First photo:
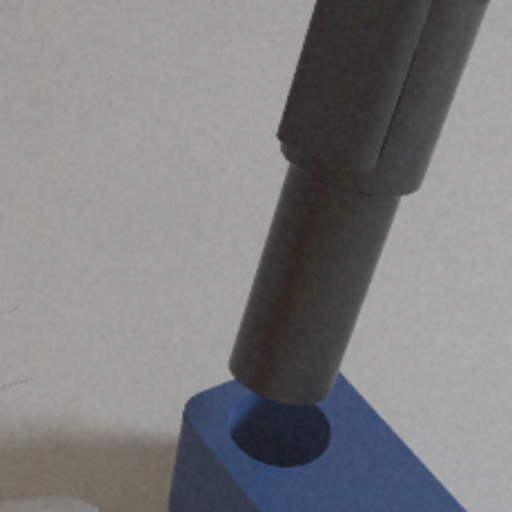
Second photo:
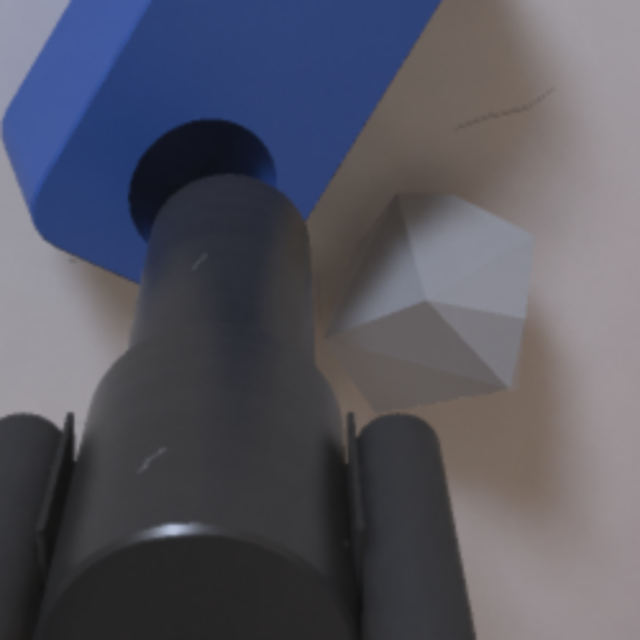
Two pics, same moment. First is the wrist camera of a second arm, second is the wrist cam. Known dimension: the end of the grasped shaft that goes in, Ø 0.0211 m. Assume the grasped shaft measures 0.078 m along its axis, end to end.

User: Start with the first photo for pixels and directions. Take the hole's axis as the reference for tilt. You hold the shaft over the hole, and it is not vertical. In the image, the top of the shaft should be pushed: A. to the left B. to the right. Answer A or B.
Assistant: A

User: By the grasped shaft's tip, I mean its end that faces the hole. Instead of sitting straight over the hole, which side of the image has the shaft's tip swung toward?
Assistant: Left

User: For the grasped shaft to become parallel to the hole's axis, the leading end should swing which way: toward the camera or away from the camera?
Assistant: Away

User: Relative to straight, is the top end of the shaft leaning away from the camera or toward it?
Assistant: It leans 17 degrees away from the camera.

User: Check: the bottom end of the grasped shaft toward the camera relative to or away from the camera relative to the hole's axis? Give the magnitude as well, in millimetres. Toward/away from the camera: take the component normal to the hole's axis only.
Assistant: 0.8 mm away

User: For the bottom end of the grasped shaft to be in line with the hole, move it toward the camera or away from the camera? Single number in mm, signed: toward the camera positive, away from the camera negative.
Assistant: +0.8
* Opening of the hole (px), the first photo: (279,427)
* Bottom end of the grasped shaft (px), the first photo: (279,375)
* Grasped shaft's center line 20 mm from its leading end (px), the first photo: (309,285)
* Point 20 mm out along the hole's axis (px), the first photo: (297,359)
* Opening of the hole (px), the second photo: (203,191)
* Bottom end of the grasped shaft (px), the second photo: (229,249)
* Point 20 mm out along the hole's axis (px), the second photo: (244,250)
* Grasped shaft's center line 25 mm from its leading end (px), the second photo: (222,343)
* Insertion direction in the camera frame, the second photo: [-0.31, -0.29, 0.91]
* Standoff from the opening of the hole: 13.9 mm
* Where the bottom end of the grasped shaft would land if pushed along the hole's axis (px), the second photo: (202,208)
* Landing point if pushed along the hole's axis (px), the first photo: (268,422)
